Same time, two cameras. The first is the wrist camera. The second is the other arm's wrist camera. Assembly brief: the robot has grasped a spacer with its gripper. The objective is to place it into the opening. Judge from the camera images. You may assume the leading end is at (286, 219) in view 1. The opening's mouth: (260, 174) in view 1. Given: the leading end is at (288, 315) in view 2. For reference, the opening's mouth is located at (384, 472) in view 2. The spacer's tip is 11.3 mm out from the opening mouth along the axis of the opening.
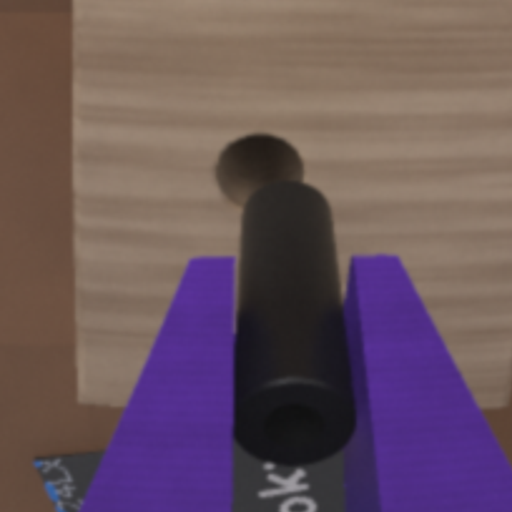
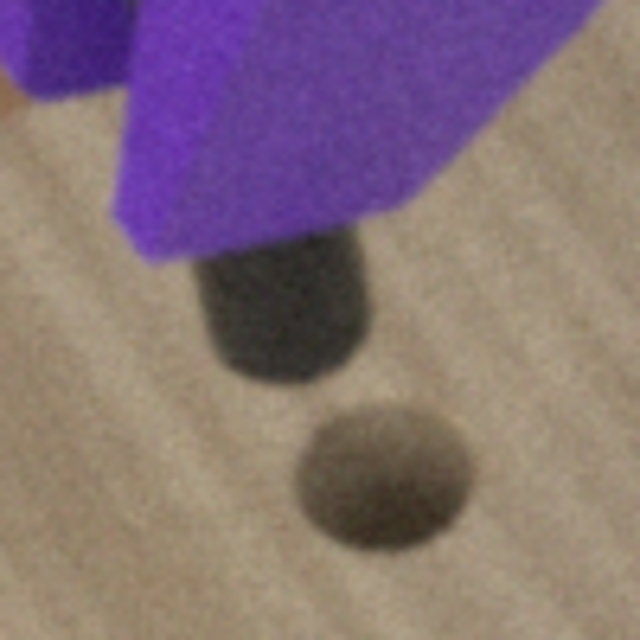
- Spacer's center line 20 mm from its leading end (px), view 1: (292, 380)
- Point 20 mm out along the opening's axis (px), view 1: (262, 303)
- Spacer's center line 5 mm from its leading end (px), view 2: (274, 247)
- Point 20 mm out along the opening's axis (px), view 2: (329, 202)
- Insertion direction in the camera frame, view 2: [-0.06, 0.52, 0.85]
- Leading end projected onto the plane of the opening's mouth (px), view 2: (321, 462)
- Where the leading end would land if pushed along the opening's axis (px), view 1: (282, 155)
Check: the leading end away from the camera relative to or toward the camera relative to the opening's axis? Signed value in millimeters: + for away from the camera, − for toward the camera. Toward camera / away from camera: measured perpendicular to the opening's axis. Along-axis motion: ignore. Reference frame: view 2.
1.1
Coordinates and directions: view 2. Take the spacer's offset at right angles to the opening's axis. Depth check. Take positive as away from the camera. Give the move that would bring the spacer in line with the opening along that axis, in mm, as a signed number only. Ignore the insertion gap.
-1.1
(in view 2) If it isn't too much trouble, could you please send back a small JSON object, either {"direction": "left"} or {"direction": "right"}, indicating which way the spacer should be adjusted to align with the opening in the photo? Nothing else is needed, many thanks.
{"direction": "right"}
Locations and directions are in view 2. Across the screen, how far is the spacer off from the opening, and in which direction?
2.4 mm to the left
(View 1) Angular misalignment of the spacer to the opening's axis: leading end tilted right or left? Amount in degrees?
Right, 1 degree
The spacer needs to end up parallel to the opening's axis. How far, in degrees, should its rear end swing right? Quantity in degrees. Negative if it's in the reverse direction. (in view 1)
1
